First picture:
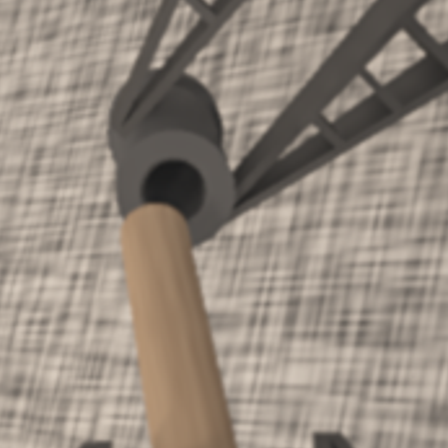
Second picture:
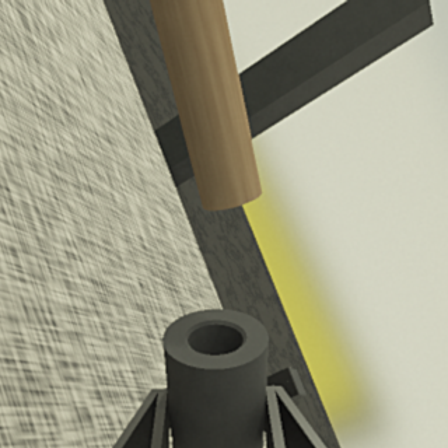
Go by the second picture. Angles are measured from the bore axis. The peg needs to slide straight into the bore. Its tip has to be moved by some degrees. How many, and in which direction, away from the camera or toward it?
9 degrees, away from the camera.
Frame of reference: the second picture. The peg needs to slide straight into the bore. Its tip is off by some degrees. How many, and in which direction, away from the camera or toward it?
9 degrees, toward the camera.
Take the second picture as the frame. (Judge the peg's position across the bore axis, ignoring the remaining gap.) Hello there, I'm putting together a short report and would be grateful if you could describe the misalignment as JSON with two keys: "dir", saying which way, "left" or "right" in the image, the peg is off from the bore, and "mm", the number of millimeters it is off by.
{"dir": "right", "mm": 2.7}
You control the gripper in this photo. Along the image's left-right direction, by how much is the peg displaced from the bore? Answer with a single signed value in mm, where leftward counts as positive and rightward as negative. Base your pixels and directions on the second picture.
-2.7 mm
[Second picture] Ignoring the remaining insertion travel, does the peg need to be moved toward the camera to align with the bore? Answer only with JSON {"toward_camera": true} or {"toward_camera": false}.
{"toward_camera": true}
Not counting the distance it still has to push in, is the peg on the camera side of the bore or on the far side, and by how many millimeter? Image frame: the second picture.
On the far side, 2.3 mm.
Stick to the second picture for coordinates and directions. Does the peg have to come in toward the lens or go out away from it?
in
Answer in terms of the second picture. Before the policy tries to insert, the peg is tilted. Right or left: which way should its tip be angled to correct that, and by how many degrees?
Left, 13 degrees
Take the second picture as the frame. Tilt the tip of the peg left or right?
Left
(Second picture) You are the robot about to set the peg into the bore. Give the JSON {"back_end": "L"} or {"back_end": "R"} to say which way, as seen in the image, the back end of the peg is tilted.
{"back_end": "L"}
